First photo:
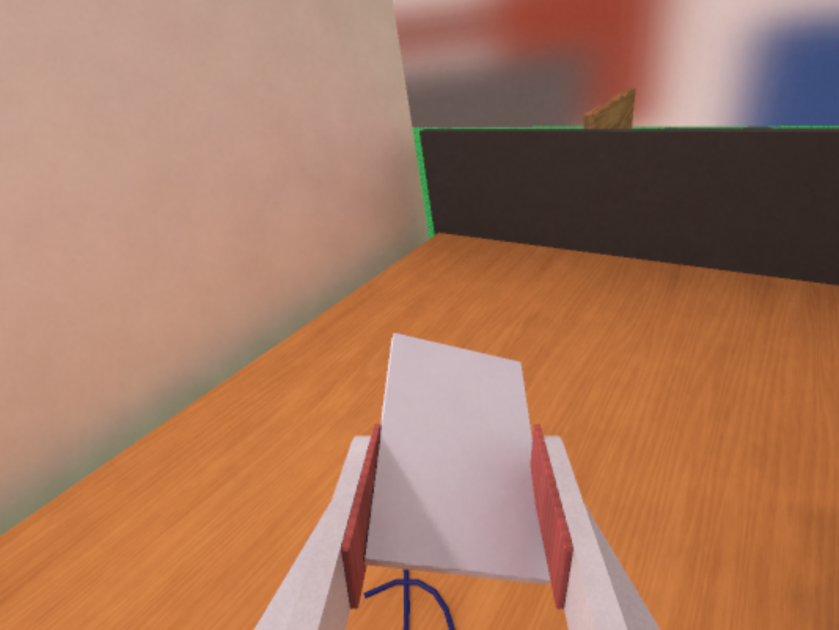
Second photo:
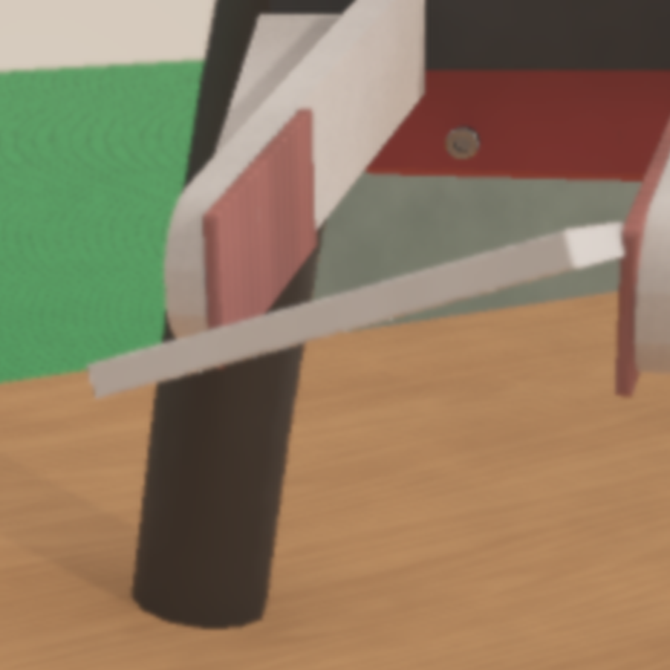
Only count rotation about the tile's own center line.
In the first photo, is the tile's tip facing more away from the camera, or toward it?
Away
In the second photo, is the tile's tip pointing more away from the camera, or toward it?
Toward
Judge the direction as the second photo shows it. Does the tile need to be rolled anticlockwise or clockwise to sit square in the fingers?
Clockwise
